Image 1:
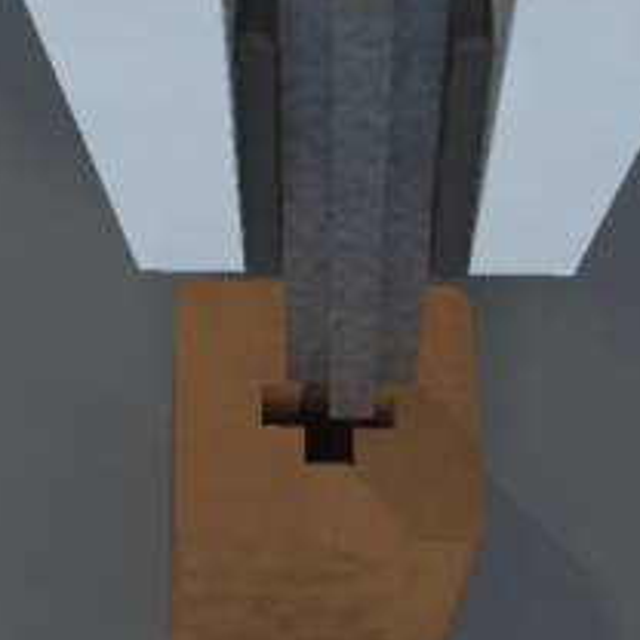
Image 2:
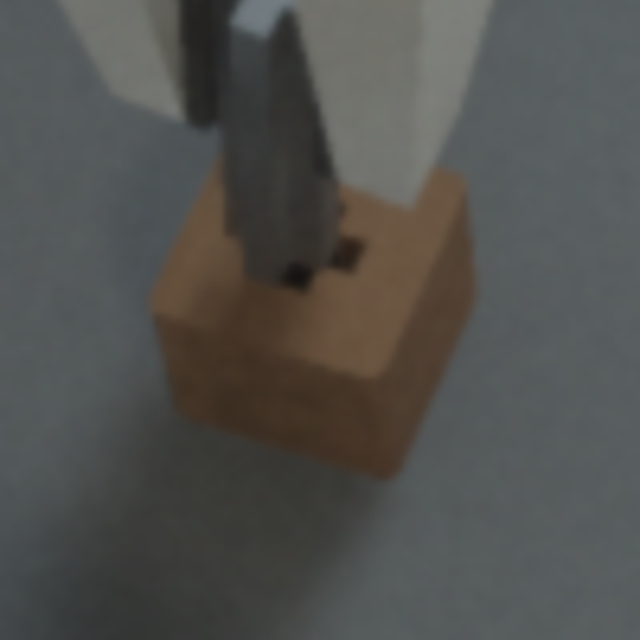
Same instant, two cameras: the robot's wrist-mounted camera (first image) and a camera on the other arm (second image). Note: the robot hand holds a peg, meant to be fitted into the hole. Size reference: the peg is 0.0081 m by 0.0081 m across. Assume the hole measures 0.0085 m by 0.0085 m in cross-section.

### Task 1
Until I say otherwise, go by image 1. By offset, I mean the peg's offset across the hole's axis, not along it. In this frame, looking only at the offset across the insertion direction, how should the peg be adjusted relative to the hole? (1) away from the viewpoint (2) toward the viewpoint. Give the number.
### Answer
2
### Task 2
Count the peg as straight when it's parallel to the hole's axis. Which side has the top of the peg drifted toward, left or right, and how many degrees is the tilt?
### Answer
Left, 5°
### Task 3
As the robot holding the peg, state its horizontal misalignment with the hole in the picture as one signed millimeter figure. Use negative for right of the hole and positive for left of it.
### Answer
-0.9 mm
